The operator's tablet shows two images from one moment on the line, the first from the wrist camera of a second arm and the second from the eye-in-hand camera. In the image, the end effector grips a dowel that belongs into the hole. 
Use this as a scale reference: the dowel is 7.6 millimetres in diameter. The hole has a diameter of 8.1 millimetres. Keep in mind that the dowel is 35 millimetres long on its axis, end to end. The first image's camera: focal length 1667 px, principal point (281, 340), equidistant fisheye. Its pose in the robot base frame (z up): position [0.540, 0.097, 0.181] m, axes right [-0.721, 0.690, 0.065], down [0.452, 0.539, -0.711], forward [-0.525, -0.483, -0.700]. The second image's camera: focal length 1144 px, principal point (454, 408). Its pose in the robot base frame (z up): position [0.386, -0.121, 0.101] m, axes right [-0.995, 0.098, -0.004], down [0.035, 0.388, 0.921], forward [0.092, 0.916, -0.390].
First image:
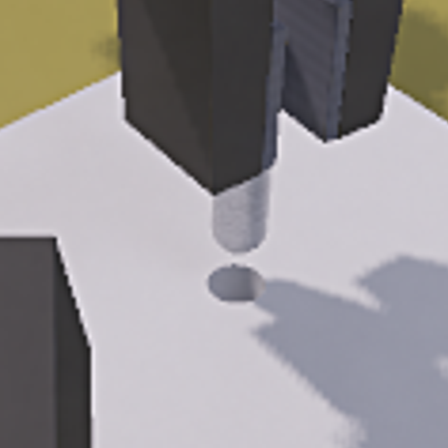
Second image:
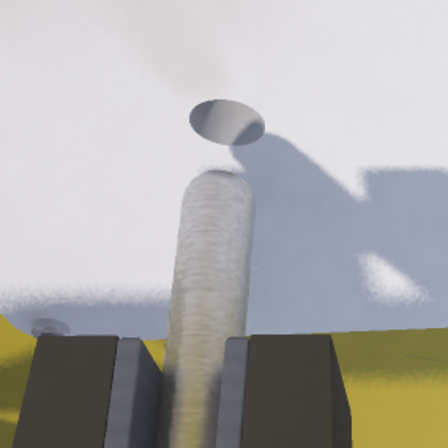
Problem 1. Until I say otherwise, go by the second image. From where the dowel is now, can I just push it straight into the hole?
Yes. It's lined up and straight, so push it straight in.
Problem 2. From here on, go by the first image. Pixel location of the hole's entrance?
(236, 283)
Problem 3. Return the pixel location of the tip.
(238, 246)
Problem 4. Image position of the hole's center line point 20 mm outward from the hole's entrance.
(243, 171)
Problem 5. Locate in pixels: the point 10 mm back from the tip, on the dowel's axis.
(241, 189)
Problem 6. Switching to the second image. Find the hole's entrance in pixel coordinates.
(227, 123)
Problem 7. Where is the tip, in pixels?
(222, 176)
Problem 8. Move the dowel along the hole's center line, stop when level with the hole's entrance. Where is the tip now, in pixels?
(227, 123)
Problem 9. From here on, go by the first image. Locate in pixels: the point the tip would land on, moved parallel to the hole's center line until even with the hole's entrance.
(235, 283)
